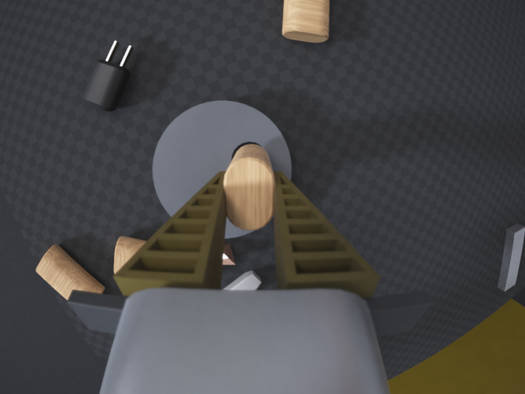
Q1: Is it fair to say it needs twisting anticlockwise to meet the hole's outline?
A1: Yes
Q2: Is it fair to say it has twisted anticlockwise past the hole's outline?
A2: No
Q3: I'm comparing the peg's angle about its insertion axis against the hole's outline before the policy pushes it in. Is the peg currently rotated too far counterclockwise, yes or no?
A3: No.
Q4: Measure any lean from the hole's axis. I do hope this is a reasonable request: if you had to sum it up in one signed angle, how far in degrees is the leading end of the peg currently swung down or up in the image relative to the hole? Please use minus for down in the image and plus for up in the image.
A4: +3°
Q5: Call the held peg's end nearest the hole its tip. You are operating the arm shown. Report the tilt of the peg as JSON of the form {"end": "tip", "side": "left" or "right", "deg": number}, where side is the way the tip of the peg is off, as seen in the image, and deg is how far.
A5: {"end": "tip", "side": "right", "deg": 7}
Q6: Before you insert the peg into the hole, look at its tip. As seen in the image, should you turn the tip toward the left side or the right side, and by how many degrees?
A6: The left side, 7 degrees
